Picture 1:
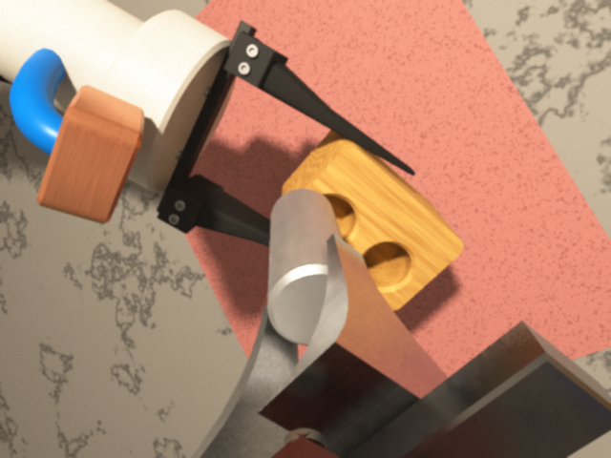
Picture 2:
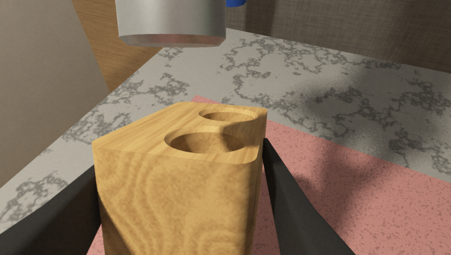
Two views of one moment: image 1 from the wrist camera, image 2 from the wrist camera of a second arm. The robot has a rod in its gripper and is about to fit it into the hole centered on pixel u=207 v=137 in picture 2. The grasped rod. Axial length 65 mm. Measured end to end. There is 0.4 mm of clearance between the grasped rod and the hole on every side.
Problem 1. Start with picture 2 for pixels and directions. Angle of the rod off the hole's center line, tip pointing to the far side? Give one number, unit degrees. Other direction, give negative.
-1.3
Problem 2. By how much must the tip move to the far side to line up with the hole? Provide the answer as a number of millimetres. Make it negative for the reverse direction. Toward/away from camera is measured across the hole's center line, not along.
18
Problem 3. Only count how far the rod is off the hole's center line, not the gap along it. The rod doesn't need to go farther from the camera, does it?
Yes, it does.
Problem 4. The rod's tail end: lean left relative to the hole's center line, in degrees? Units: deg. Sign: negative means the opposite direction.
2.0
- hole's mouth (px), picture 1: (329, 222)
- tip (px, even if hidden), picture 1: (302, 217)
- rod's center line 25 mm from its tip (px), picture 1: (306, 244)
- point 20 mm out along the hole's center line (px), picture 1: (333, 241)
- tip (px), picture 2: (174, 45)
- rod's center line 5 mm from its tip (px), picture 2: (173, 23)
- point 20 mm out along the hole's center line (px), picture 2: (208, 80)
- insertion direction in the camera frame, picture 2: [-0.04, 0.96, 0.28]
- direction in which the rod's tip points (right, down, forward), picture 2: [0.00, 0.96, 0.26]
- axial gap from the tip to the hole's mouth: 30 mm
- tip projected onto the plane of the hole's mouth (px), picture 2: (176, 158)
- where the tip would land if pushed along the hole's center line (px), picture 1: (301, 191)
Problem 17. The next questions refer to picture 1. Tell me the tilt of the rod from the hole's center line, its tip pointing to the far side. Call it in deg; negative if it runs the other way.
1.1
